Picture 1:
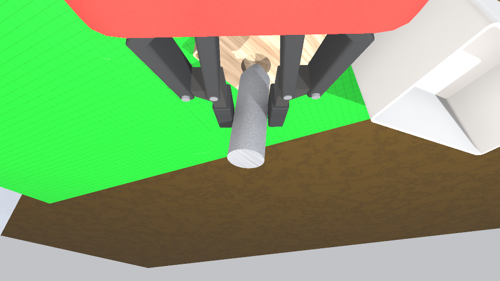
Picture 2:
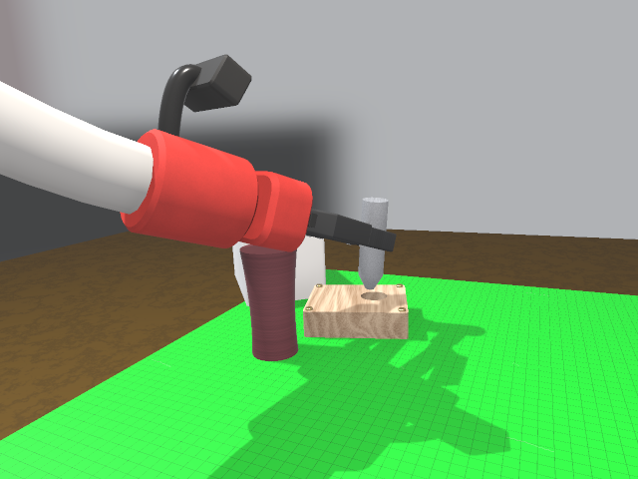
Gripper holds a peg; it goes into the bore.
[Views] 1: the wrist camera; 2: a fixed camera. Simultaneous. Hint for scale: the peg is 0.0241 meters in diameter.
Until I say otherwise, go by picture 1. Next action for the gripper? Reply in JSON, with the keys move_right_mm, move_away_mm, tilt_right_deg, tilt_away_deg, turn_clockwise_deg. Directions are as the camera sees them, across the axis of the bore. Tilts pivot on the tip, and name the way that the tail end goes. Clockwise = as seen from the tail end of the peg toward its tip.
{"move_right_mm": -0.3, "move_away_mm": 5.6, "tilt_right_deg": 6, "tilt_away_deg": 0, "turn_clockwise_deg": 0}
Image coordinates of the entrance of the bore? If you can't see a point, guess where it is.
x=255, y=66
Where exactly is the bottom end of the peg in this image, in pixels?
x=256, y=68
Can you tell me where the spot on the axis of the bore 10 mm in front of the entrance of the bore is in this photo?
x=256, y=73
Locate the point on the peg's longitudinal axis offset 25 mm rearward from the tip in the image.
x=253, y=89
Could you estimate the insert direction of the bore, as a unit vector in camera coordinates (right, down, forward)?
[-0.01, -0.81, 0.59]
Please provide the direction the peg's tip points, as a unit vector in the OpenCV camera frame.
[0.09, -0.81, 0.58]
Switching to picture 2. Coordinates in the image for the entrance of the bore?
x=373, y=295
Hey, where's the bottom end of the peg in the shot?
x=369, y=288
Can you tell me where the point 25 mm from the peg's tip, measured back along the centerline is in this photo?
x=371, y=264
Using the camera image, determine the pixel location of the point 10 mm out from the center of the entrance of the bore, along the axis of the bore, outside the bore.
x=373, y=286
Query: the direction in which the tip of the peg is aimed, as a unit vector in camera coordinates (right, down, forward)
[-0.03, 0.96, 0.28]
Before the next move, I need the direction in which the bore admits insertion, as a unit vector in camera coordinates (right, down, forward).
[0.05, 0.98, 0.21]
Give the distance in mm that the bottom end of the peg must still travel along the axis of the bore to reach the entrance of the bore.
9.5 mm
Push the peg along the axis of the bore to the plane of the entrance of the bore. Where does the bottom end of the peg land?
x=369, y=297
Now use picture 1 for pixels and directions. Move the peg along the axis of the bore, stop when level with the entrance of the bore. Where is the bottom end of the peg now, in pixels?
x=256, y=60
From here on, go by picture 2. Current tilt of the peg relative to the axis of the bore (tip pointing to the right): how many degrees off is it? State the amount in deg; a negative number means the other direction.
-5
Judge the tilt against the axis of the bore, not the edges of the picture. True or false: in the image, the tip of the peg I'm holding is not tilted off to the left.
False
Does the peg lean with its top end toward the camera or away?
toward
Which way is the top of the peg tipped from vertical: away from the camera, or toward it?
toward
